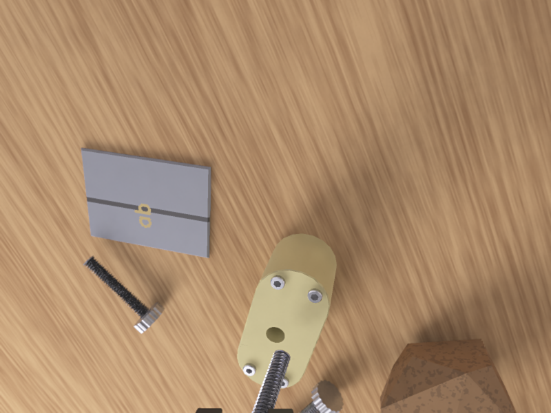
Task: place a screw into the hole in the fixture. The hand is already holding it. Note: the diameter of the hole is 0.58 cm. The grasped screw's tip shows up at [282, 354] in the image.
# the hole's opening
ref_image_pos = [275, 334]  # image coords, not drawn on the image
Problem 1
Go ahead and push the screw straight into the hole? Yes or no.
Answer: No. Tilt the screw's tail end 3 degrees right and 12 degrees to the near side, pivoting on its tip. Shift the screw 4 mm left. Then guide it straight in.
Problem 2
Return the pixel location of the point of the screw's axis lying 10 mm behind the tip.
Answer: [271, 386]
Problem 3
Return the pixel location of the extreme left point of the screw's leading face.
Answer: [274, 351]
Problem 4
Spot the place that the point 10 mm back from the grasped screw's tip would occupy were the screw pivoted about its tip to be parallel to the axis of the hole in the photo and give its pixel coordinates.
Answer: [274, 381]
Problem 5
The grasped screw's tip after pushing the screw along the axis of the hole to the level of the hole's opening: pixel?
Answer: [287, 338]
